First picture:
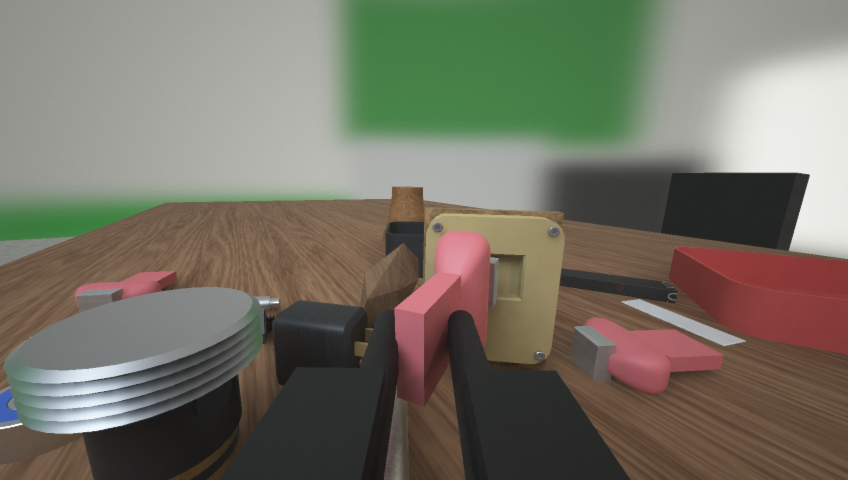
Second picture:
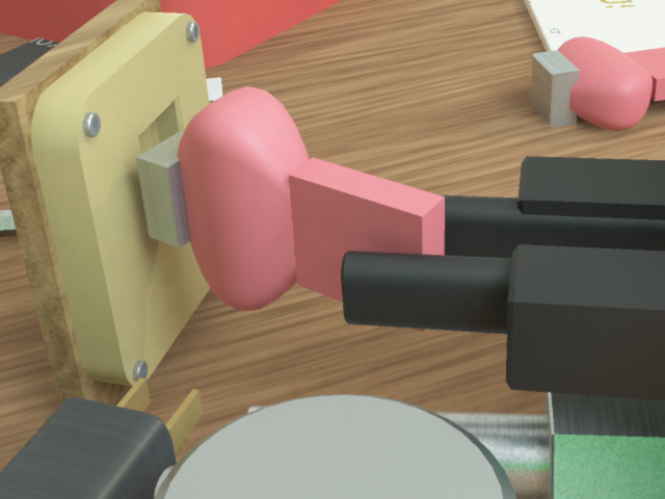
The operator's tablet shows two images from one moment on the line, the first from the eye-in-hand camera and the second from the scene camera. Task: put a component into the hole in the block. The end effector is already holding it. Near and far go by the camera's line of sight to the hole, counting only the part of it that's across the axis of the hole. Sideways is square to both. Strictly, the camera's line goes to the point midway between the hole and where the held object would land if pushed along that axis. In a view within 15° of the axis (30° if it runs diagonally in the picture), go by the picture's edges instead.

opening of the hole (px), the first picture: (499, 277)
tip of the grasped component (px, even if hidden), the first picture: (475, 276)
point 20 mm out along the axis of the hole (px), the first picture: (507, 292)
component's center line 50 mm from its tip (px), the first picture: (435, 326)
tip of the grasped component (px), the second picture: (171, 177)
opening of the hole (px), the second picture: (166, 159)
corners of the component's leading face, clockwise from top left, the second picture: (135, 157), (194, 122), (204, 195), (148, 233)
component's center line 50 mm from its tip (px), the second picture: (356, 240)
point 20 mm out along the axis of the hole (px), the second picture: (245, 165)
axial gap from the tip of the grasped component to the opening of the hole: 7 mm
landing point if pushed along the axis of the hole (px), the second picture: (143, 175)
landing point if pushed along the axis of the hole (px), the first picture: (474, 271)
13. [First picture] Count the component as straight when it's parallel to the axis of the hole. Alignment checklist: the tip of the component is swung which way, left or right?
right
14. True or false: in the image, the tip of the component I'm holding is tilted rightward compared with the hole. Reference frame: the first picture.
True
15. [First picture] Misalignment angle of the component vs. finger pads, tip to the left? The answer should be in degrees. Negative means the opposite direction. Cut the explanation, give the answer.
-23.9
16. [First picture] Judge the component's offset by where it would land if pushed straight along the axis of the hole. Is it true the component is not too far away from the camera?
Yes
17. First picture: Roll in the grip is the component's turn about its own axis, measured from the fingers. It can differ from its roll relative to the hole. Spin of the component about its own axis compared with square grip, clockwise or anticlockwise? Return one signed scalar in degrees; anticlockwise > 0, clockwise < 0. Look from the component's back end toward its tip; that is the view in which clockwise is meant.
0.4
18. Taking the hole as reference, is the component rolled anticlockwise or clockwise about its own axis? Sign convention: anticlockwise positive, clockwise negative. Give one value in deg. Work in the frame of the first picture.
1.4
